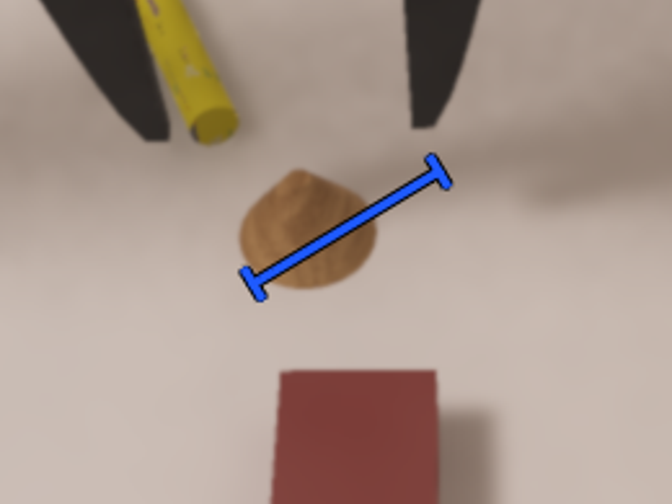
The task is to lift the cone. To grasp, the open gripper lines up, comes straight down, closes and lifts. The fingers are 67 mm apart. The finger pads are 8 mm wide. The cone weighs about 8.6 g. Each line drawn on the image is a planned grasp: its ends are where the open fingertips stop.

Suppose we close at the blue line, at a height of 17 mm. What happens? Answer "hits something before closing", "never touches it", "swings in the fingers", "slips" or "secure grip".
never touches it
